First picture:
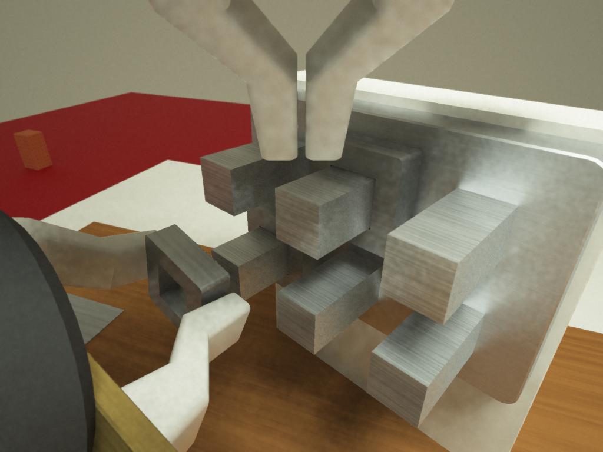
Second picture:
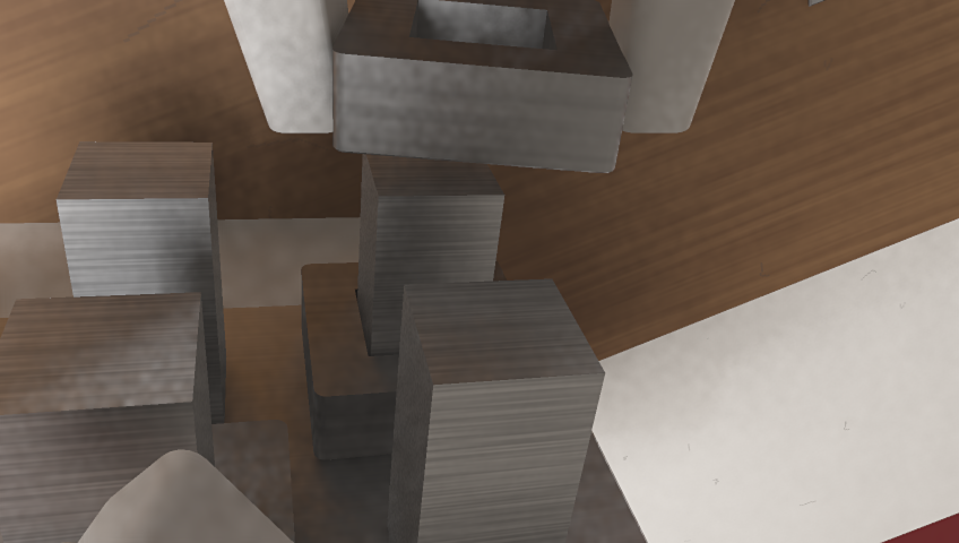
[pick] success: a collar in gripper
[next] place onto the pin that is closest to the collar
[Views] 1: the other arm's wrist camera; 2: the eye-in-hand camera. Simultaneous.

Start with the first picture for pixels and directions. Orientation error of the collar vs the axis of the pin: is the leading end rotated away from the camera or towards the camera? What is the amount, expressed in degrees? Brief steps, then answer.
If it were straight, the collar would be seen about 67° from end-on
It's seen about 65° from end-on
Its tail end leans 67 - 65 = 2° towards the camera, so its leading end points away from the camera
So: 2° away
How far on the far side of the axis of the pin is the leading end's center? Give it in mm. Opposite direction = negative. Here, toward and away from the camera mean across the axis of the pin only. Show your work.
The first picture: leading end at (199, 279), pin at (226, 275)
The second picture: leading end at (475, 110), pin at (430, 168)
Let g be the gap along the axis, d the offset away from the first picture's camera, and s the offset downward in the first picture
s ≈ -3.2 mm
In the first picture it looks 8.9 mm out along the axis: 0.89 g + 0.45 d + 0.01 s = 8.9
In the second picture it looks 5.0 mm across the axis (right is positive): 0.6 d - 0.8 s = 5.0
Solving: g = 8.0 mm, d = 4.1 mm
So: 4.1
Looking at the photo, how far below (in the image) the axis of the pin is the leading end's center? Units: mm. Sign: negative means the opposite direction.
-3.2
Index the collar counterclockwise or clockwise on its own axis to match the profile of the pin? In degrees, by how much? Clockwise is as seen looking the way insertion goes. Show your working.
Across its leading end, its midline runs from (174, 255) to (227, 307)
Matched to the pin, that would run from (175, 262) to (227, 299)
So it's rolled about 13° clockwise
So: 13° counterclockwise
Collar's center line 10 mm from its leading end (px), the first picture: (175, 292)
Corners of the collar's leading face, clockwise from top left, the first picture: (174, 222), (231, 274), (224, 335), (174, 283)
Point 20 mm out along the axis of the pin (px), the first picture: (177, 301)
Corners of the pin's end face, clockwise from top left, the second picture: (363, 143), (475, 143), (504, 195), (378, 196)
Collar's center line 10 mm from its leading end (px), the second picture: (482, 32)
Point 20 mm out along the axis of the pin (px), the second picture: (443, 13)
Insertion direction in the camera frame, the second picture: [-0.11, 0.85, 0.52]
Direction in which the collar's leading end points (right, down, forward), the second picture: [-0.09, 0.84, 0.53]
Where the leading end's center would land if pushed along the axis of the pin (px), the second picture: (469, 167)
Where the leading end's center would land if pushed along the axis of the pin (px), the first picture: (217, 270)
